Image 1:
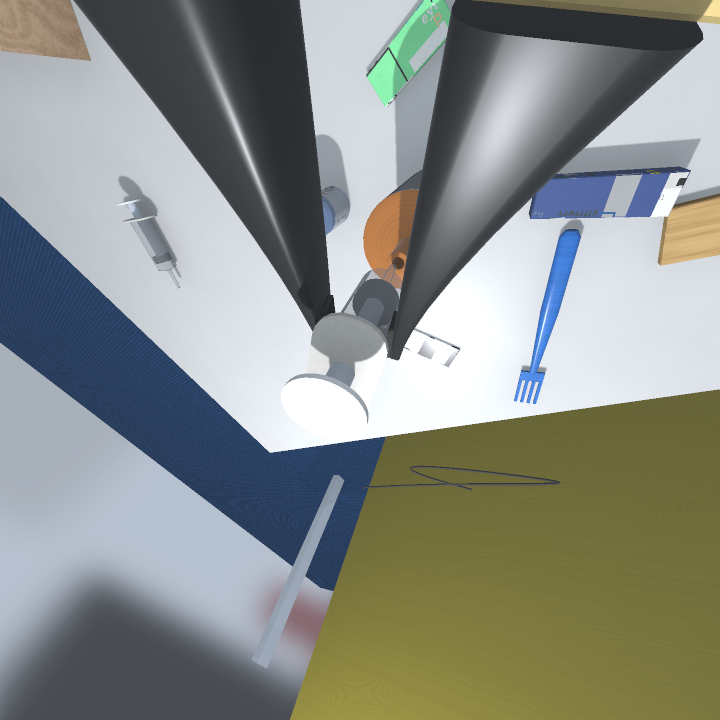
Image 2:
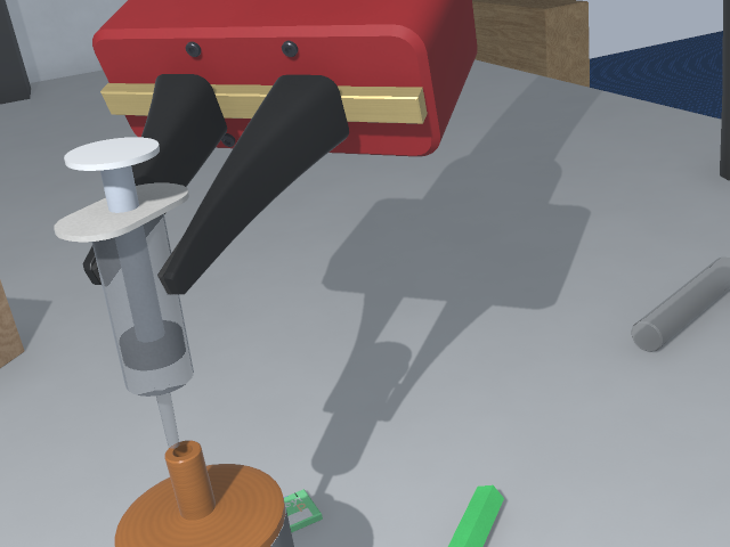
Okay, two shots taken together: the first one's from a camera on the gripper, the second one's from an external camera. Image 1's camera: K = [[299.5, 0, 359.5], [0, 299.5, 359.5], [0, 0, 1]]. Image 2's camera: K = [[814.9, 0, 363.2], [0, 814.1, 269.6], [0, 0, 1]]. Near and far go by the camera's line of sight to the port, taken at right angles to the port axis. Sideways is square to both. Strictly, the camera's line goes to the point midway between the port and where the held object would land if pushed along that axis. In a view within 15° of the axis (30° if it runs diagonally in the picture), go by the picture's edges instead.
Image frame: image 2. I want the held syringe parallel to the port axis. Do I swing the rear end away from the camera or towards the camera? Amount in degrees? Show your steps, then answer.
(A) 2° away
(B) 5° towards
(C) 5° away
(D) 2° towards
Leading end at (173, 445)
50 mm back along its center line: (141, 292)
If it were straight, that would be at (132, 291)
The difference has a component of 2.7 px towards the camera
At about 1.41 px/mm, that's 2.7 / 1.41 = 1.9 mm
Its rear end leans asin(1.9 / 50) = 2° that way, so its leading end points away from the camera
Final answer: A

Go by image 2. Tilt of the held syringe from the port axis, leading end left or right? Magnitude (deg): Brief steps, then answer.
Leading end at (173, 445)
50 mm back along its center line: (141, 292)
If it were straight, that would be at (132, 291)
The difference has a component of 8.9 px right
At about 3.89 px/mm, that's 8.9 / 3.89 = 2.3 mm
Its rear end leans asin(2.3 / 50) = 3° that way, so its leading end points left
Final answer: Left, 3°

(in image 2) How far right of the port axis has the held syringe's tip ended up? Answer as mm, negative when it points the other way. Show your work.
Leading end at (173, 445), port at (182, 450)
Gap along the axis ≈ 2.7 mm
Pushed straight in, it lands at (175, 452)
Its miss has a component of 7.0 px left
Scale that way ≈ 3.54 px/mm
Offset = 7.0 / 3.54 = 2.0 mm
Final answer: -2.0
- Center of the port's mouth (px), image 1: (398, 263)
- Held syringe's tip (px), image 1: (393, 267)
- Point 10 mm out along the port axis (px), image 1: (392, 271)
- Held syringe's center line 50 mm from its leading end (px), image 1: (364, 325)
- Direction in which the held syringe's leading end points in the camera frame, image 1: [0.28, -0.63, 0.73]
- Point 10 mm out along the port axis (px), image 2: (175, 422)
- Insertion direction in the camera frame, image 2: [0.13, 0.91, 0.40]
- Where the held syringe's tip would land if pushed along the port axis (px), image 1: (394, 265)

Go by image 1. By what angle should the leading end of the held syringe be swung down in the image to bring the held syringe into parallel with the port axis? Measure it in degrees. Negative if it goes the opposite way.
0

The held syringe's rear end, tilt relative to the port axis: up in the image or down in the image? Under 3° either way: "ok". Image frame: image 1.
ok
